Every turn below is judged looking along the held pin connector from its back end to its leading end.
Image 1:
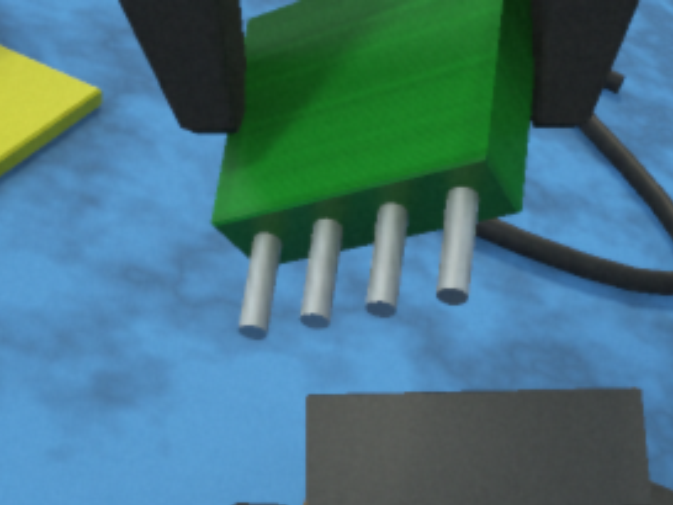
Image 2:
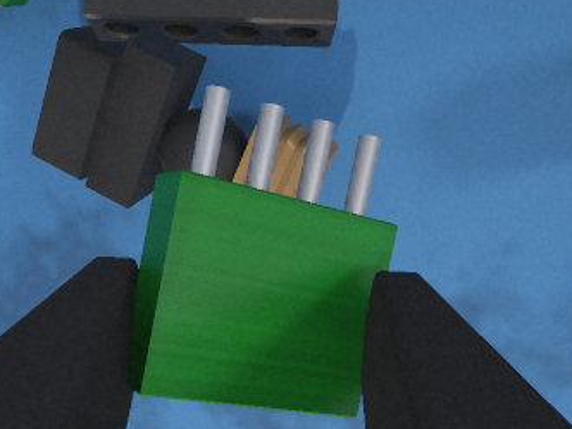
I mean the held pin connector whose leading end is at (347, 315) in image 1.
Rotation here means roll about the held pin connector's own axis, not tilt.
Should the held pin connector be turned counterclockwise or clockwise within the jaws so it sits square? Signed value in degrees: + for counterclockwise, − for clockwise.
28
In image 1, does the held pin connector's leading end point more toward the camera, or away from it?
Toward
